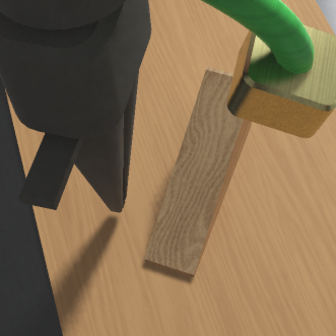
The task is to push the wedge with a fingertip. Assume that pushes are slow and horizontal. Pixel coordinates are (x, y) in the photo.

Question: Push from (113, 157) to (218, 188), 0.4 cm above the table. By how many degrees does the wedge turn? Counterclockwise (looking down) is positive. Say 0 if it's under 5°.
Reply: 36

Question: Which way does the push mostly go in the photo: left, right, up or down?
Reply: right
